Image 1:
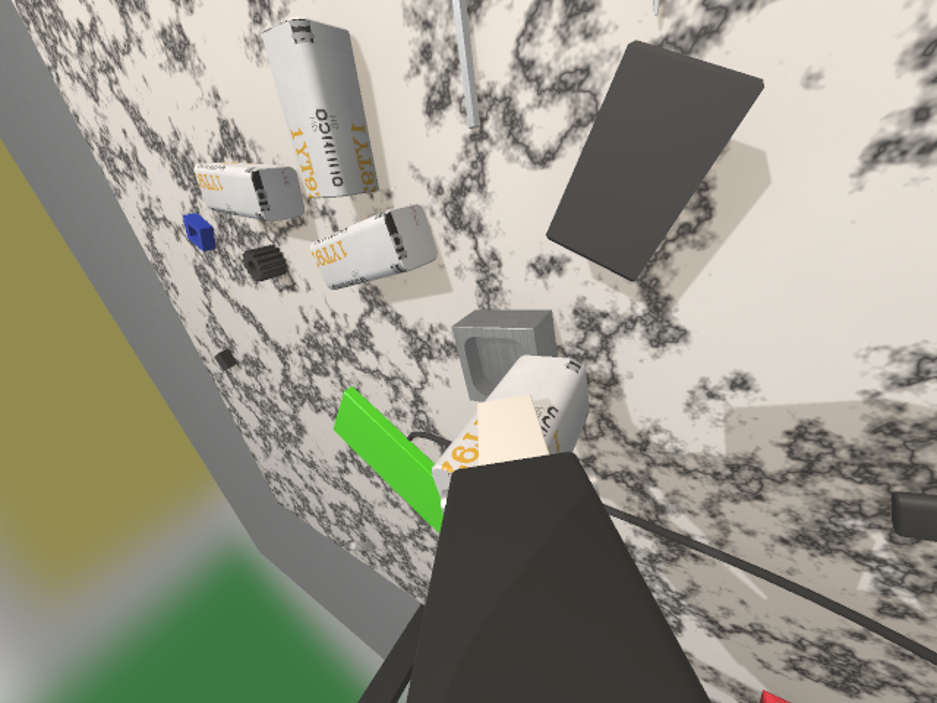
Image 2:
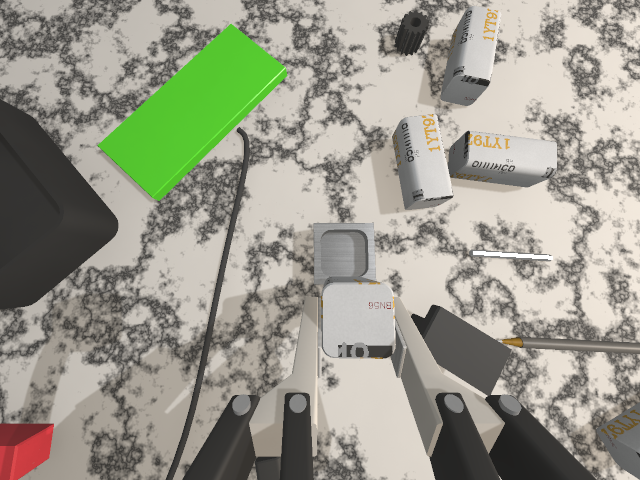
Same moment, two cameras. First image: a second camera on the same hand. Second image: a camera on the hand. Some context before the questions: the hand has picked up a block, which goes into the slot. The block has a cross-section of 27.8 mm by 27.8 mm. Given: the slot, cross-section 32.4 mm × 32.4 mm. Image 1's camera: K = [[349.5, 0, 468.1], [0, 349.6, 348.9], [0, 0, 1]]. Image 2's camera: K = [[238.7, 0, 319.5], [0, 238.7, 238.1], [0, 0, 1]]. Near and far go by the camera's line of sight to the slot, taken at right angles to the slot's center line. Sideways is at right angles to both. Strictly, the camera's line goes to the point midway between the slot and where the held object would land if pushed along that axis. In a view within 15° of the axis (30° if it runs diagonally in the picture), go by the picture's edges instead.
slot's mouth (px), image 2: (344, 253)
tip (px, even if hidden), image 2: (346, 298)
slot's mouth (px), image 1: (497, 369)
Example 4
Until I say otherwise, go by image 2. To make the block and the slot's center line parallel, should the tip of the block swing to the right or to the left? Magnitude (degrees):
left, 2.2°
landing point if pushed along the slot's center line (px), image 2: (345, 297)
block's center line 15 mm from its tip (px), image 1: (539, 408)
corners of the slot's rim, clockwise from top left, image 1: (461, 336), (524, 339), (534, 403), (475, 393)
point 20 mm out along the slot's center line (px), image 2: (347, 250)
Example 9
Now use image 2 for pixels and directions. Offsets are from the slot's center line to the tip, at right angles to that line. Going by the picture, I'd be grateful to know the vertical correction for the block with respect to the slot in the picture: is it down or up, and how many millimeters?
Up, 30 mm
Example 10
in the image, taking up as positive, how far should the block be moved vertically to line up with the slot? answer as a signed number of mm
+30 mm
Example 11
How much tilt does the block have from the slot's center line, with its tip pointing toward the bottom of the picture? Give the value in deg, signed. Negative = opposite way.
-1.3
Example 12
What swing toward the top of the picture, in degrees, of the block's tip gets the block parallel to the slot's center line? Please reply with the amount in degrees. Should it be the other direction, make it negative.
-1.3
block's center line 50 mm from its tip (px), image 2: (354, 313)
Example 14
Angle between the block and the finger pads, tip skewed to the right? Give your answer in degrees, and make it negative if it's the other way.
2.2
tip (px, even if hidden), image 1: (552, 385)
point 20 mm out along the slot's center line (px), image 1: (475, 392)
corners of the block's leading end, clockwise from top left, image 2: (325, 277), (366, 277), (367, 320), (325, 320)
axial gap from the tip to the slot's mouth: 8 mm
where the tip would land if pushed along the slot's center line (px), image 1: (559, 376)
